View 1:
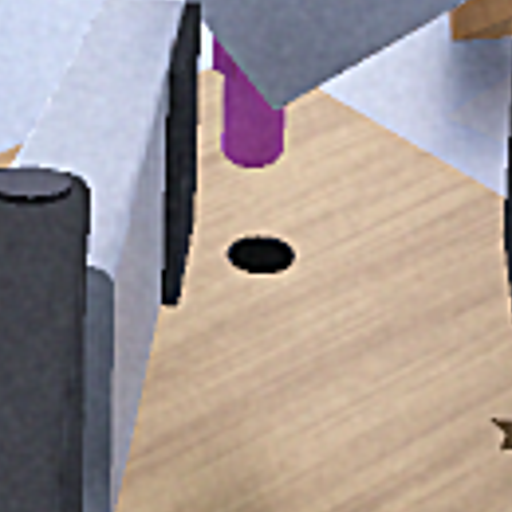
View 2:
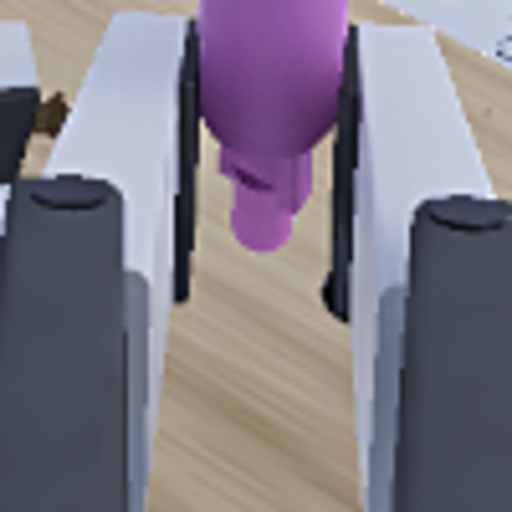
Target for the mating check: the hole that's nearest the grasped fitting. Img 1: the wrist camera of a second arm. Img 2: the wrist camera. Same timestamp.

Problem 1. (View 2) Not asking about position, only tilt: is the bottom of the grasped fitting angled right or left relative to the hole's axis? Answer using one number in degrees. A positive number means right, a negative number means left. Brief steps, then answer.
Bottom at (261, 227)
30 mm back along its center line: (270, 53)
If it were straight, that would be at (270, 53)
The difference has a component of 0.0 px left
At about 13.55 px/mm, that's 0.0 / 13.55 = 0.0 mm
Its upper end leans asin(0.0 / 30) = 0° that way
Answer: 0
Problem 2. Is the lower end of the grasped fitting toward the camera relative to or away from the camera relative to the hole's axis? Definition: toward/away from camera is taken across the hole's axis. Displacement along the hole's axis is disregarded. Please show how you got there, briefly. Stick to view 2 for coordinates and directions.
View 2: bottom at (261, 227), hole at (354, 293)
View 1: bottom at (252, 153), hole at (260, 254)
Let g be the gap along the axis, d the offset away from view 2's camera, and s the offset to the right in view 2
s ≈ -8.6 mm
In view 2 it looks 4.3 mm out along the axis: 0.41 g + 0.91 d + 0.04 s = 4.3
In view 1 it looks 8.3 mm out along the axis: 0.83 g + 0.2 d + 0.53 s = 8.3
Solving: g = 16.0 mm, d = -2.1 mm
Answer: Toward
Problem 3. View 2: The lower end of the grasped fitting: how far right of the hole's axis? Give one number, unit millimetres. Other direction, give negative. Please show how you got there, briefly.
Bottom at (261, 227), hole at (354, 293)
Gap along the axis ≈ 16.0 mm
Pushed straight in, it lands at (257, 303)
Its miss has a component of 95.0 px left
Scale that way ≈ 11.1 px/mm
Offset = 95.0 / 11.1 = 8.6 mm
Answer: -8.6
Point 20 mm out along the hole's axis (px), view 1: (270, 60)
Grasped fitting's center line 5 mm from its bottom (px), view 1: (254, 101)
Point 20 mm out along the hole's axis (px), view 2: (367, 196)
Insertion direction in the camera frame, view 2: [0.03, 0.55, 0.84]
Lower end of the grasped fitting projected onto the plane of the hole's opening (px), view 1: (244, 311)
